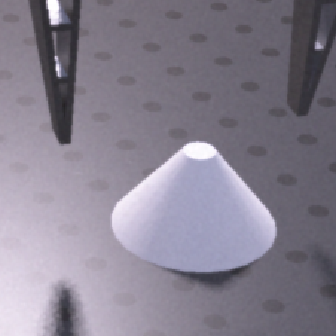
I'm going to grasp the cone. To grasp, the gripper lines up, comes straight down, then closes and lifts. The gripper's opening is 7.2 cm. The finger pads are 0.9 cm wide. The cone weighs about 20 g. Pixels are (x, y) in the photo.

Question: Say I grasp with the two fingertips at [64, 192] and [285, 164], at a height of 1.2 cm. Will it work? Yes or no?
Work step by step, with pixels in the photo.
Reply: Way in: clear.
The fingers overlap it by 1.5 cm from their tips.
They meet a corner or a slope.
That's too steep for friction to hold.
Answer: No
